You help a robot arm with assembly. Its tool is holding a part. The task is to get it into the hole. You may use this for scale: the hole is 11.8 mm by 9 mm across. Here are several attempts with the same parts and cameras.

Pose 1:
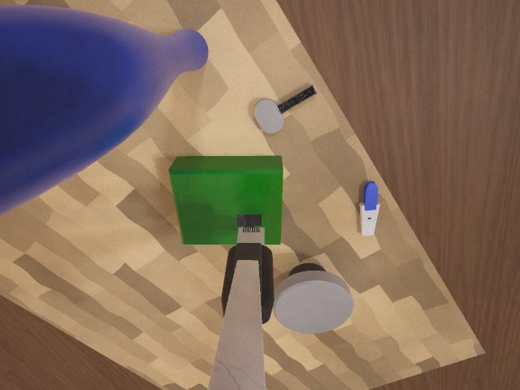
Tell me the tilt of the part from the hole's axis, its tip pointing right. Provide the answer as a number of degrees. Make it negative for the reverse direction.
0.0
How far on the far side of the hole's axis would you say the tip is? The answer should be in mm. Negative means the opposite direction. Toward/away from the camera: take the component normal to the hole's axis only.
1.4
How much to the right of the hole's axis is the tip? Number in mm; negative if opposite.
1.5
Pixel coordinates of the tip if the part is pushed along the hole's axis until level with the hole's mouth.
[252, 222]

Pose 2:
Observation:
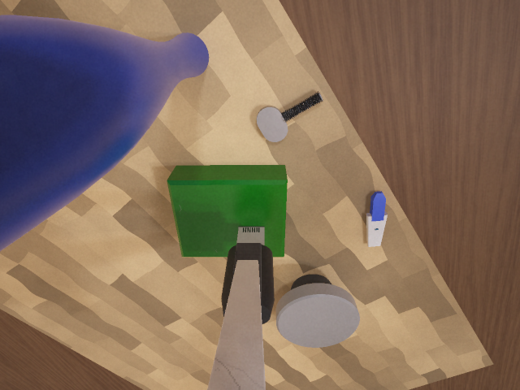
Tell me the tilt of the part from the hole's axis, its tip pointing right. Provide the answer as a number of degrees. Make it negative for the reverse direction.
-0.1
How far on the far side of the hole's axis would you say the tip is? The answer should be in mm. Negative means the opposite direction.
0.0
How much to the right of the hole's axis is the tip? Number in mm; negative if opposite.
0.1
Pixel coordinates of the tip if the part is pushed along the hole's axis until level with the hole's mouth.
[251, 232]

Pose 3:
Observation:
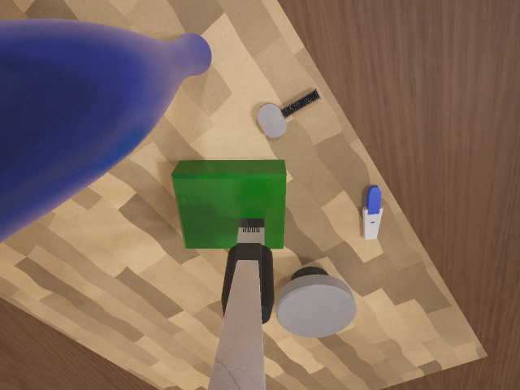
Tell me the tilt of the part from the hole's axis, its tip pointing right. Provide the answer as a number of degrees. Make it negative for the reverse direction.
0.0
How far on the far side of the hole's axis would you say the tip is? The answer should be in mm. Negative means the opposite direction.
0.0
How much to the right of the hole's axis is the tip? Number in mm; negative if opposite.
0.0
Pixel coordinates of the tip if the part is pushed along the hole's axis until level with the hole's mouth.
[252, 224]

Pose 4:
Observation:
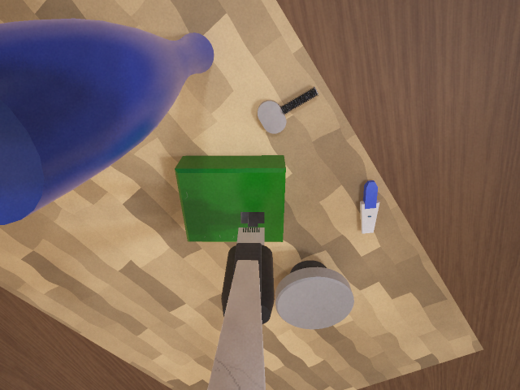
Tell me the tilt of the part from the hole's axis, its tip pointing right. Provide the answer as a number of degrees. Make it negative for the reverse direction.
-0.1
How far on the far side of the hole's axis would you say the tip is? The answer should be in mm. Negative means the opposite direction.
0.0
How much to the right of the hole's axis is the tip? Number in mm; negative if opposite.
0.0
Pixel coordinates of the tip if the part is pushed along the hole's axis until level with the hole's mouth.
[252, 217]

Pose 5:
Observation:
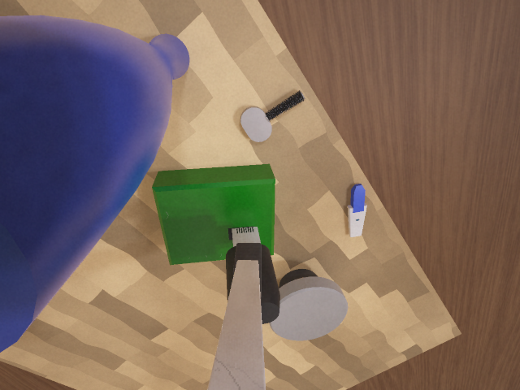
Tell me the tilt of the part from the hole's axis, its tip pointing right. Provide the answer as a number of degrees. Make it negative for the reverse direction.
0.0
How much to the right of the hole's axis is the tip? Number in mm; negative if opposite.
1.6
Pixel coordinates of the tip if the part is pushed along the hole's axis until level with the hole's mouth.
[244, 232]
